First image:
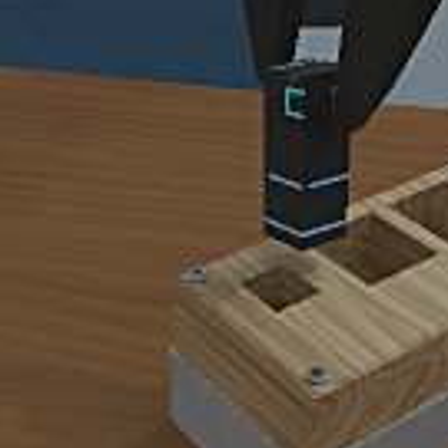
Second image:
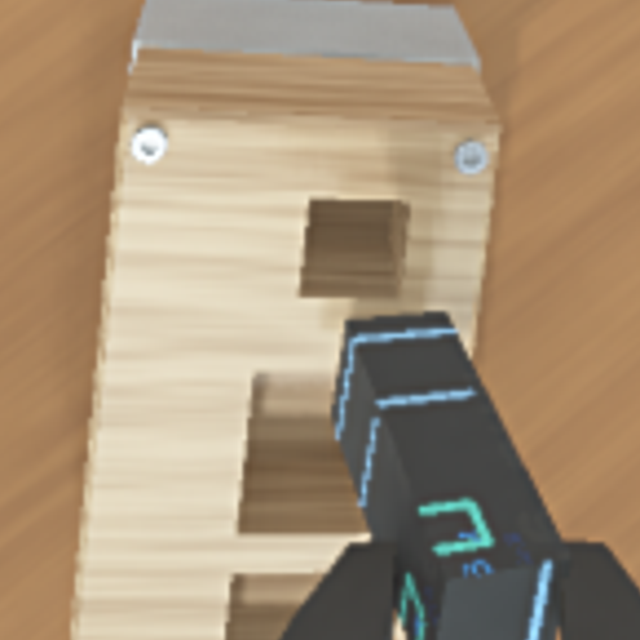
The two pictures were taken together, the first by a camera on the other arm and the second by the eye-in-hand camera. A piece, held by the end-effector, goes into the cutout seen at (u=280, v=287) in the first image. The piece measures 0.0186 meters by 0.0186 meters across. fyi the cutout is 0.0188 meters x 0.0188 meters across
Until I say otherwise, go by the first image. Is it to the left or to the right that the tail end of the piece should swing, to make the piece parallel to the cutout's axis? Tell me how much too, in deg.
4° right
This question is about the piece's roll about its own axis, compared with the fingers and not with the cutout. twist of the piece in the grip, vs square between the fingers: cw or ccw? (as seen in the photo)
cw
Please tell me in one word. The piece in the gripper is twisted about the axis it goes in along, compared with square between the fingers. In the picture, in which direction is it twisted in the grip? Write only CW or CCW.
CW
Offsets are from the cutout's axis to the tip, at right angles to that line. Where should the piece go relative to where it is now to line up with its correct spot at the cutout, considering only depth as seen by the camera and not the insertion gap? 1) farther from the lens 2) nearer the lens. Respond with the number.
2
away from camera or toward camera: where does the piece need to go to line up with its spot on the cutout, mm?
toward camera, 15 mm
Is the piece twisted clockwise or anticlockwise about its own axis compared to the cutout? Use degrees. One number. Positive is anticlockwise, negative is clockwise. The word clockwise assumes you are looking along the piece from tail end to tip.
-1
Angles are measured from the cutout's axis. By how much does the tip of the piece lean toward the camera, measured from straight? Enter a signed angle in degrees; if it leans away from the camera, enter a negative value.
12°
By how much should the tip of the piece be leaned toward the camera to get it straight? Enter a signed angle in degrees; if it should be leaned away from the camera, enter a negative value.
-12°
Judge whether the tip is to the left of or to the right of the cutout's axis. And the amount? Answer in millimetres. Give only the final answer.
6 mm right
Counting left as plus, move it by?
6 mm
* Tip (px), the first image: [304, 235]
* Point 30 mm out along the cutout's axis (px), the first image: [286, 207]
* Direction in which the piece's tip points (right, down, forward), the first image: [0.05, 0.89, 0.44]
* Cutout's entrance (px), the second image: [354, 249]
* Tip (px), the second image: [388, 362]
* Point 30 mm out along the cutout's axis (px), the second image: [368, 345]
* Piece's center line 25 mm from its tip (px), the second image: [433, 468]
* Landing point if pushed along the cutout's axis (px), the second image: [383, 329]
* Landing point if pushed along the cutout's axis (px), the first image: [302, 261]
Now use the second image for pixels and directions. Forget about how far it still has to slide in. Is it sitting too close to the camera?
No
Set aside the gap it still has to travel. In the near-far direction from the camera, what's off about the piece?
It's too far from the camera.
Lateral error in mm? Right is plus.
3 mm
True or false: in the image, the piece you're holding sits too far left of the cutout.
False
